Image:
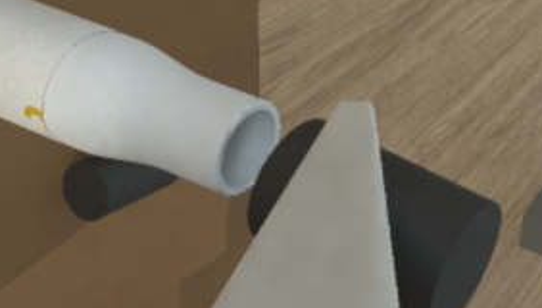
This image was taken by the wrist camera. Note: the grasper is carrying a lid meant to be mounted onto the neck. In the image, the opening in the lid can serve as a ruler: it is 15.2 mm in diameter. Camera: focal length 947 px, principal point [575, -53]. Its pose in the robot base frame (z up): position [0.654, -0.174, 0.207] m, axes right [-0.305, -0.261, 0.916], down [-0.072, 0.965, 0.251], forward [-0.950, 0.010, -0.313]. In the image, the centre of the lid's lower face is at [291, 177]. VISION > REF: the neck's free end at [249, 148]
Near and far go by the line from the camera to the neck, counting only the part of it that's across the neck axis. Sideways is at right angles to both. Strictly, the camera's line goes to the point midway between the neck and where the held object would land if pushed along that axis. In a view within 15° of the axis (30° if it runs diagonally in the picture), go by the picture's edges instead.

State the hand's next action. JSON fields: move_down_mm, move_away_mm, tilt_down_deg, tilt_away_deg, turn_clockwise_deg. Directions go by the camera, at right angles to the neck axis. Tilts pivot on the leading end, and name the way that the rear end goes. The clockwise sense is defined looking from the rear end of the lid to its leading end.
{"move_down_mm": -1.6, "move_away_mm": 3.1, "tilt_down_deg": -5, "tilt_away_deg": -1, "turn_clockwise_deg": 0}

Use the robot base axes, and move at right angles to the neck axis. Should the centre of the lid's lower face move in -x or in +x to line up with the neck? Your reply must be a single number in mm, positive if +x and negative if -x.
-3.5

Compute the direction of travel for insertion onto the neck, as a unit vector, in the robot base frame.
[0.00, 0.00, -1.00]

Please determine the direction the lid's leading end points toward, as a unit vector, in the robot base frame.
[0.00, -0.08, -1.00]

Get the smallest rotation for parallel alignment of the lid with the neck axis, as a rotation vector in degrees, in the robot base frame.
[5, 0, 0]
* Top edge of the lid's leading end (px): [323, 119]
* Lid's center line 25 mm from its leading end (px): [444, 256]
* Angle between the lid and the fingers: 61 deg
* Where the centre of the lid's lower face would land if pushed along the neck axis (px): [233, 154]
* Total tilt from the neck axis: 5 deg
